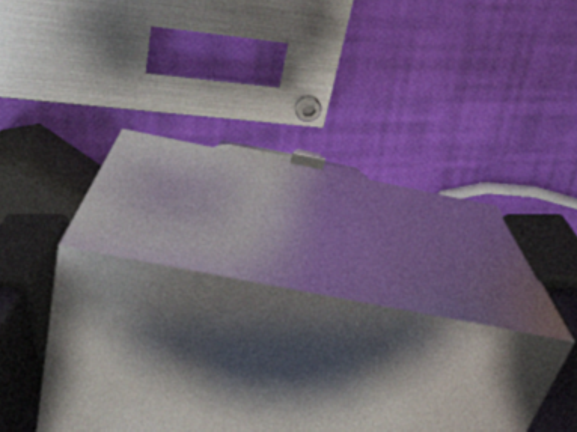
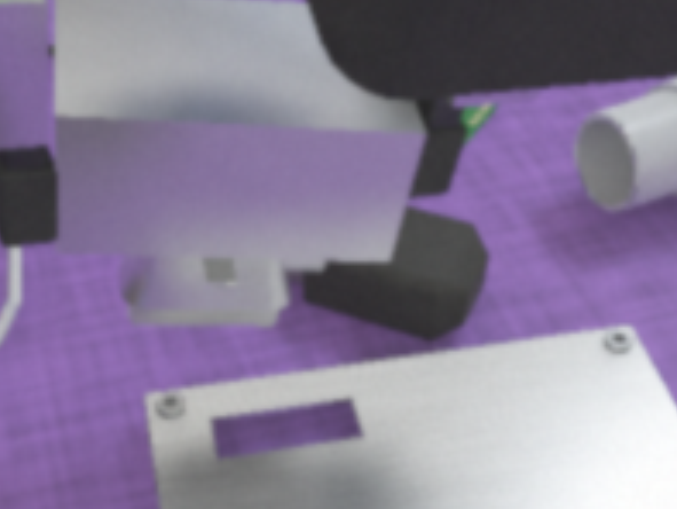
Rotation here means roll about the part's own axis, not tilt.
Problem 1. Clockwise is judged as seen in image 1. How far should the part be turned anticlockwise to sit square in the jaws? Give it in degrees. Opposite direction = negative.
13
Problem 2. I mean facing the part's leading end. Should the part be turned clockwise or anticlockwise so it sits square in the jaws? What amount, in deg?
13 degrees clockwise
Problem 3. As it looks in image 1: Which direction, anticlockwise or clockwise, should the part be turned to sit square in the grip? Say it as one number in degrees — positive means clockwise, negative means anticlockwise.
-13
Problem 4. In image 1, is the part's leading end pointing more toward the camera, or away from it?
away
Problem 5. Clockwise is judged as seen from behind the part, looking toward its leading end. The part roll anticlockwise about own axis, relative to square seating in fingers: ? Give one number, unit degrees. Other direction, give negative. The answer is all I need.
-13
